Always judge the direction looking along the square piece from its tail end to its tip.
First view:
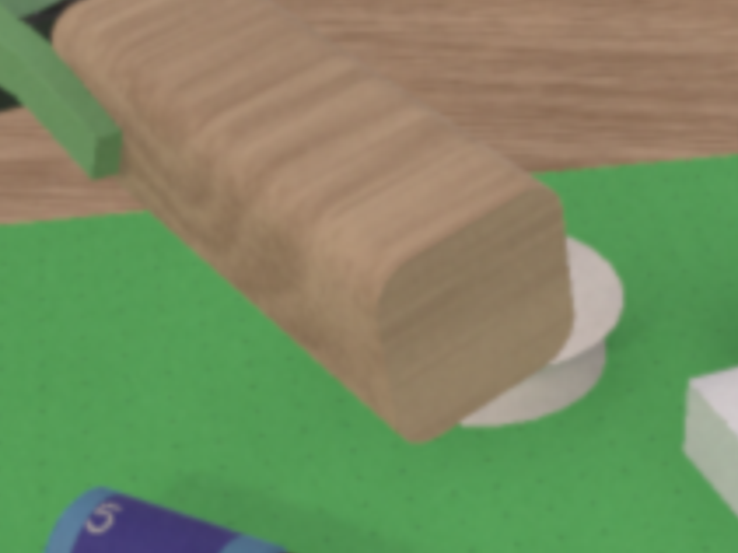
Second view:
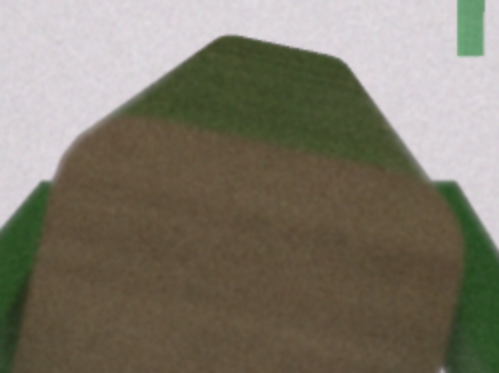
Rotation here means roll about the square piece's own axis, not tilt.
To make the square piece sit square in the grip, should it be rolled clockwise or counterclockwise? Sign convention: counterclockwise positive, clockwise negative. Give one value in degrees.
12

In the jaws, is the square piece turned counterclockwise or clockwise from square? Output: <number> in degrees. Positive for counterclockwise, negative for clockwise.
-12
